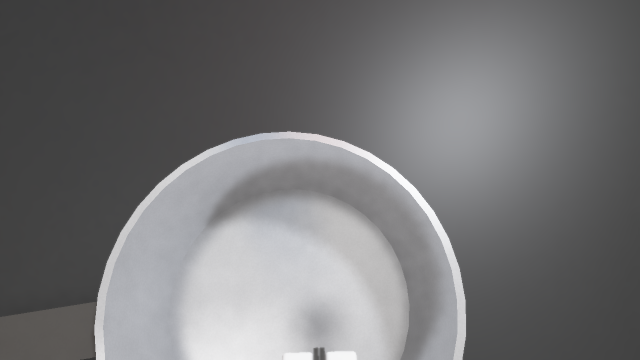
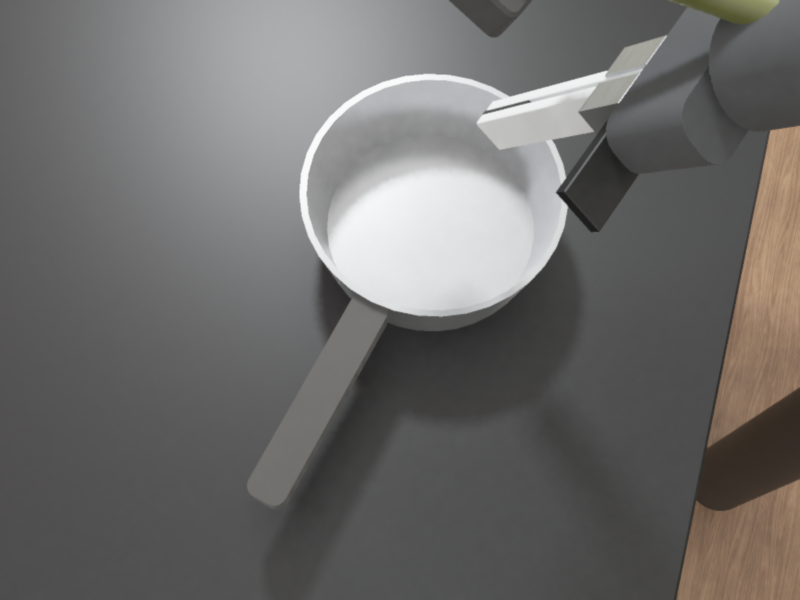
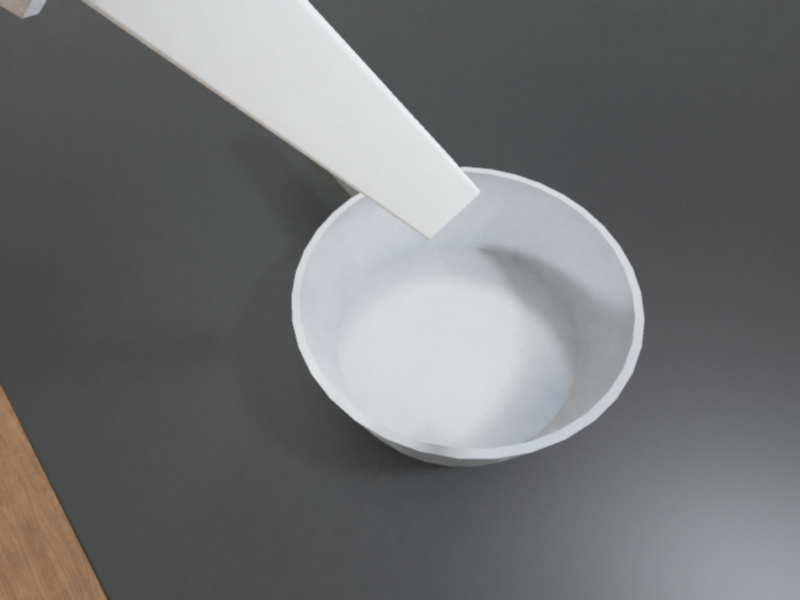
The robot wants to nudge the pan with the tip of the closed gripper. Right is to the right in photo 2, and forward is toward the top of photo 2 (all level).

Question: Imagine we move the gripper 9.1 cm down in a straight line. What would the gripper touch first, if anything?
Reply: Nothing
